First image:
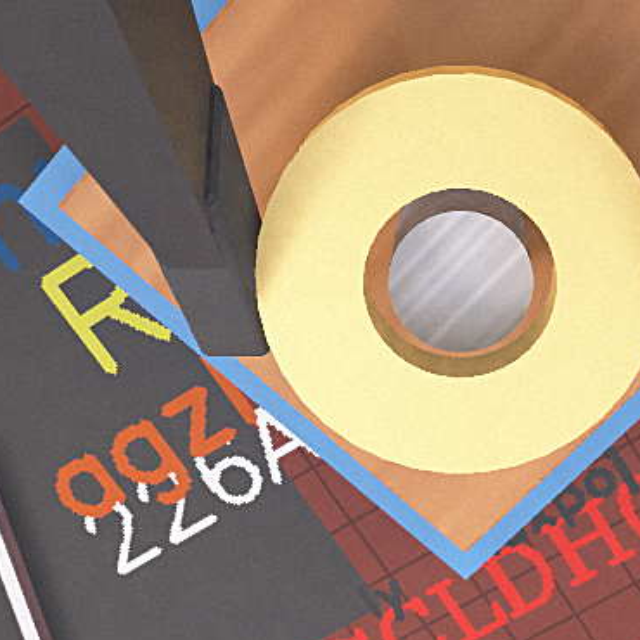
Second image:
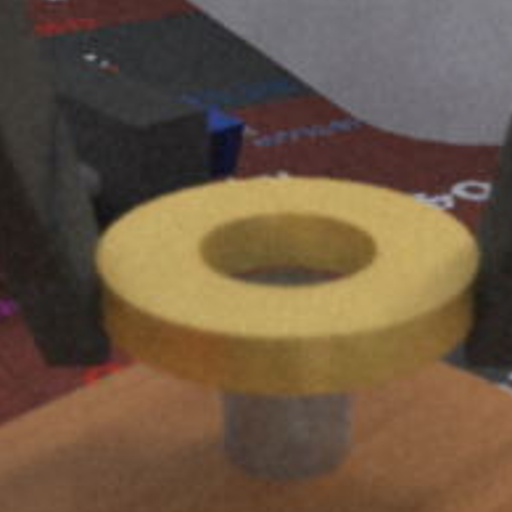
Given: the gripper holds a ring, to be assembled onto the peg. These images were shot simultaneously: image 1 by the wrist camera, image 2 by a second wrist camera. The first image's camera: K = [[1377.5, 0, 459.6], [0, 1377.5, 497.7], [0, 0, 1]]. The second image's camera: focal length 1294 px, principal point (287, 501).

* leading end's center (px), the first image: (460, 268)
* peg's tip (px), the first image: (460, 283)
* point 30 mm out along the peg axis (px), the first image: (461, 399)
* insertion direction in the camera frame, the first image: [0.00, -0.41, 0.91]
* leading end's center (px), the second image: (287, 303)
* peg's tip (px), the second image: (286, 298)
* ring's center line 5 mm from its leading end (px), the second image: (287, 254)
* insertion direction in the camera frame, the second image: [0.00, 0.82, 0.57]
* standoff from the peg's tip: 0.2 mm
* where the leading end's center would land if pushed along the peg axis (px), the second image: (287, 305)
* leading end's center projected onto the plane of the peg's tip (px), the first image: (460, 268)

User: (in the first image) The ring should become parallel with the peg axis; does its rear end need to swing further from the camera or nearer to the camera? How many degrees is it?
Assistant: 0 degrees

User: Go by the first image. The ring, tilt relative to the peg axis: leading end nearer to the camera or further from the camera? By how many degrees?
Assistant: 0 degrees

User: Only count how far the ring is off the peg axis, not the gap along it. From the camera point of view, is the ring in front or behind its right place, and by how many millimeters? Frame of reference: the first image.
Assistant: In front, 1.4 mm

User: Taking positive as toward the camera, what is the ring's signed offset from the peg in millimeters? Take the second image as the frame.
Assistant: +1.4 mm

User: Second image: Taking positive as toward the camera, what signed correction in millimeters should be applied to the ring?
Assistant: -1.4 mm
